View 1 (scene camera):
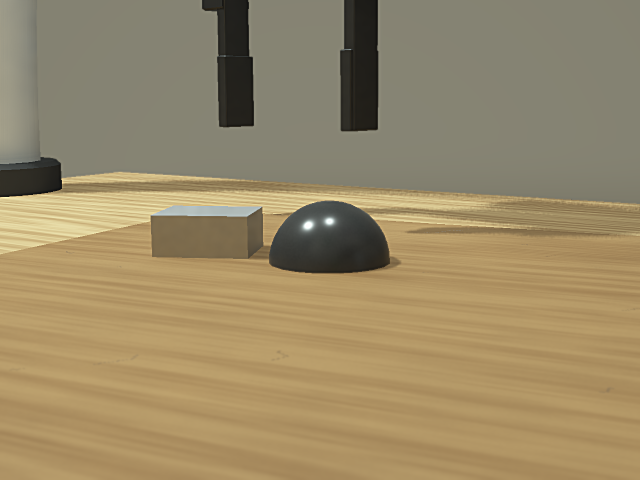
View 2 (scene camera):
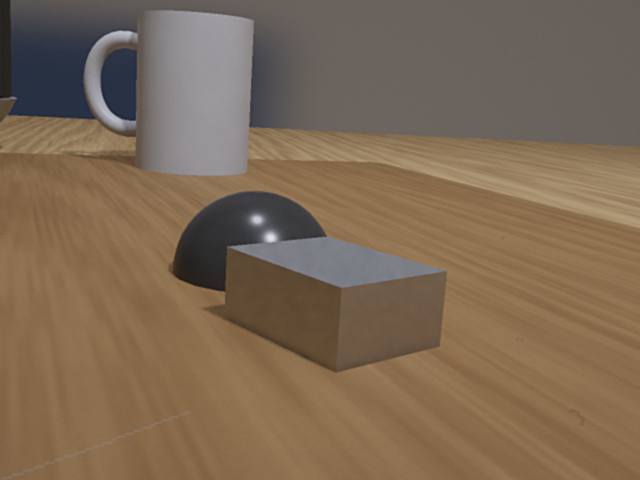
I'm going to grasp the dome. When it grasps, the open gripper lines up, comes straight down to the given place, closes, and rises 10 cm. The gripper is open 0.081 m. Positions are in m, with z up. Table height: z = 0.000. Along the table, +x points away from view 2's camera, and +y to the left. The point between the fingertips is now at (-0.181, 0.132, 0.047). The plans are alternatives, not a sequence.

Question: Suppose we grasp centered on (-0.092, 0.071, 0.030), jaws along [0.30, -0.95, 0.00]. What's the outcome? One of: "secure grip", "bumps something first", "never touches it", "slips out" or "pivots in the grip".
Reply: never touches it

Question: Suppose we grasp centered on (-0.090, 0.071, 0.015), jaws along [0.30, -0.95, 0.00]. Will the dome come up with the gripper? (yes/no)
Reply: no

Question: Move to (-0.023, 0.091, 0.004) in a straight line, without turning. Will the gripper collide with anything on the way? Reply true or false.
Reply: true
